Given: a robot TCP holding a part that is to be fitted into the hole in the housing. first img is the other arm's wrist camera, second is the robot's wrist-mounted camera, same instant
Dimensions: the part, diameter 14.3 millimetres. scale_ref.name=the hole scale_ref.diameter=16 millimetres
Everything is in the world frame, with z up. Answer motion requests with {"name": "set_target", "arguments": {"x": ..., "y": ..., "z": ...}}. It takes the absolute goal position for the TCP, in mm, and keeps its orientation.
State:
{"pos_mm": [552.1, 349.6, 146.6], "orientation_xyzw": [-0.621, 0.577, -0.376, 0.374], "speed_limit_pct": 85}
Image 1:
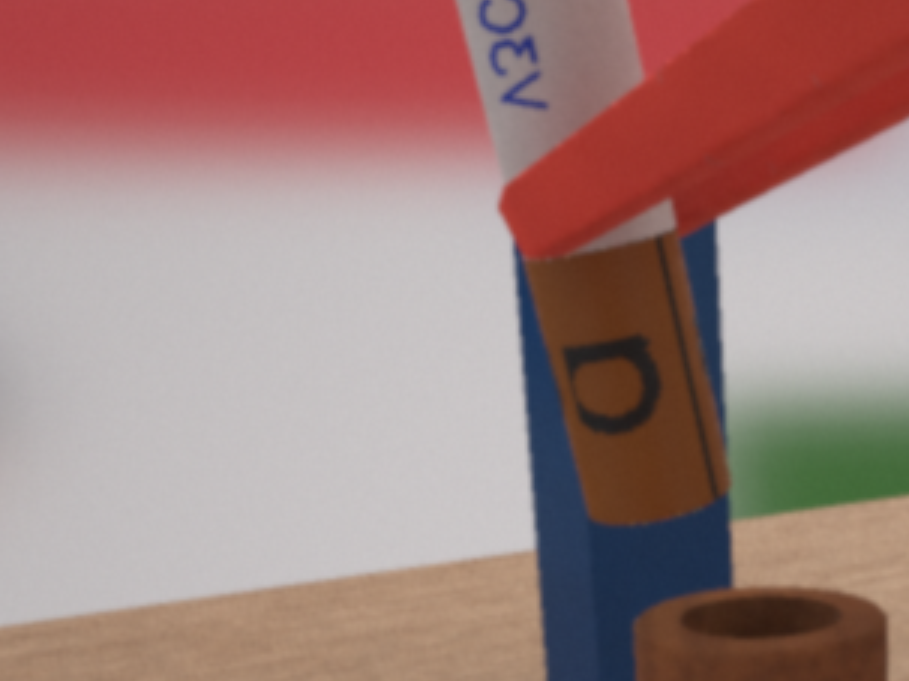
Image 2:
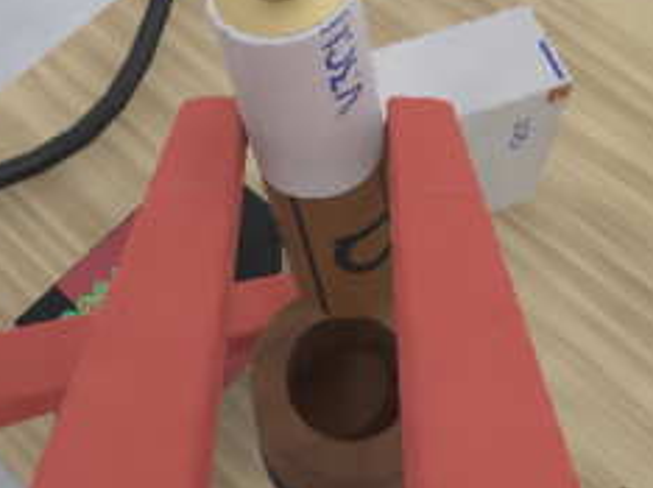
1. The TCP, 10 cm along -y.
{"name": "set_target", "arguments": {"x": 552.1, "y": 249.6, "z": 146.6}}
